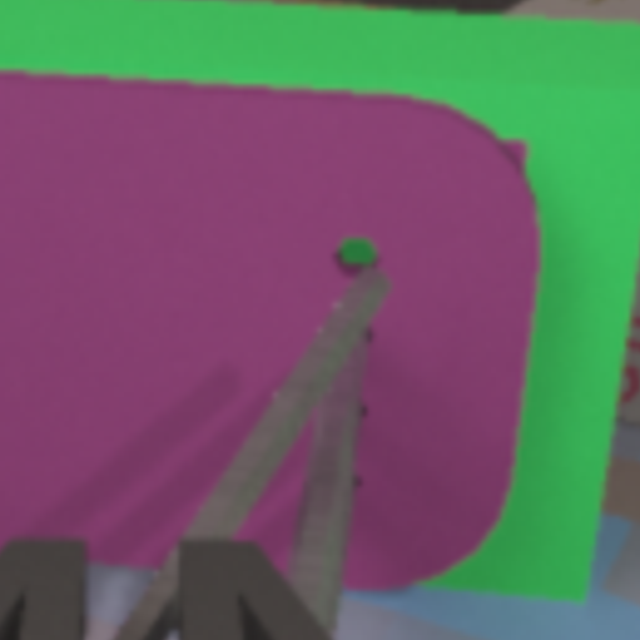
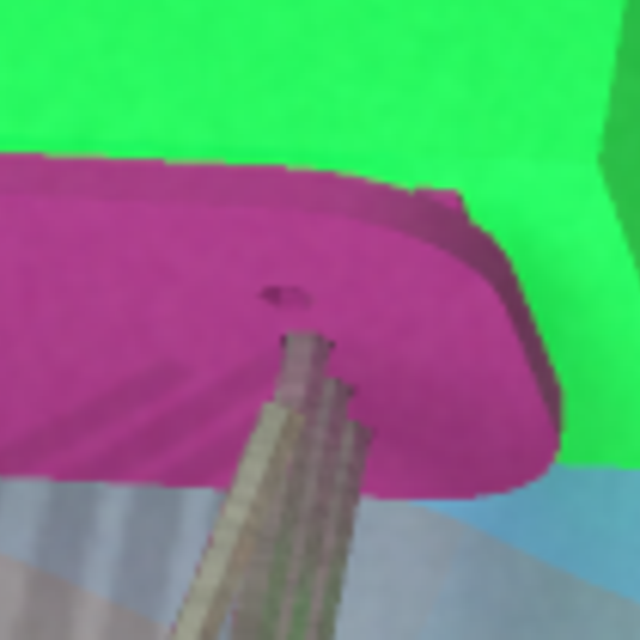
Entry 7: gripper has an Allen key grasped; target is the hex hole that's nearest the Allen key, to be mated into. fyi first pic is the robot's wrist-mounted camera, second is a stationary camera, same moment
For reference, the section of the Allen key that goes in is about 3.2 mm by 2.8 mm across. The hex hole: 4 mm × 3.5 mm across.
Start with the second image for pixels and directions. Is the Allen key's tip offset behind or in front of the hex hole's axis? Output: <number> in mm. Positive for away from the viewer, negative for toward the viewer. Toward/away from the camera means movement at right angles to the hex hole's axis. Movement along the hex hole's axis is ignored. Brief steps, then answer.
The second image: tip at (285,408), hex hole at (287,297)
The first image: tip at (373,282), hex hole at (356,258)
Let g be the gap along the axis, d the offset away from the second image's camera, and s the offset to the right in the second image
s ≈ 1.3 mm
In the second image it looks 7.1 mm out along the axis: 0.91 g + 0.41 d = 7.1
In the first image it looks 1.7 mm out along the axis: 0.37 g + 0.91 d + 0.18 s = 1.7
Solving: g = 8.7 mm, d = -1.9 mm
Final answer: -1.9

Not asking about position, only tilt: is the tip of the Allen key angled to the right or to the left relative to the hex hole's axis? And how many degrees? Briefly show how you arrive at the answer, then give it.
Tip at (285,408)
10 mm back along its center line: (228,548)
If it were straight, that would be at (258,548)
The difference has a component of 28.7 px to the left
At about 15.33 px/mm, that's 28.7 / 15.33 = 1.9 mm
Its tail end leans asin(1.9 / 10) = 11° that way, so its tip points to the right
Final answer: right, 11 degrees

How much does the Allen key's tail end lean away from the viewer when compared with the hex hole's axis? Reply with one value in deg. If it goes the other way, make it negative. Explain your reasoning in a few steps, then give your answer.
If it were straight, the Allen key would be seen about 67° from end-on
It's seen about 77° from end-on
Its tail end leans 77 - 67 = 10° away from the viewer, so its tip points toward the viewer
Final answer: 10

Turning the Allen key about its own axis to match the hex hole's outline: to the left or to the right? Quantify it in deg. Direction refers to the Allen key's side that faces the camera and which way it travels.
Can't tell exactly from this view: somewhere between 22 degrees left and 10 degrees right. A closer look or another angle would help.
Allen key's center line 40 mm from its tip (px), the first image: (191,561)
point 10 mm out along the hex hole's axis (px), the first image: (348,304)
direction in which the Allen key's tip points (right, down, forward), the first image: [0.41, -0.54, 0.73]
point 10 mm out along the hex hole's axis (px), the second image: (260,434)
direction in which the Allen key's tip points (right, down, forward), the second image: [0.31, -0.85, 0.42]
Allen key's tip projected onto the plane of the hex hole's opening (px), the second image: (308,289)
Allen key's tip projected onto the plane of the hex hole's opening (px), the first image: (379,243)

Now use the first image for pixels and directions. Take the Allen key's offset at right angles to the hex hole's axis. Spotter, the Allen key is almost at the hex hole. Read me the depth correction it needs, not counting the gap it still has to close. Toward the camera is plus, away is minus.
-1.6 mm

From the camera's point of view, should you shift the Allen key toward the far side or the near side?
The far side
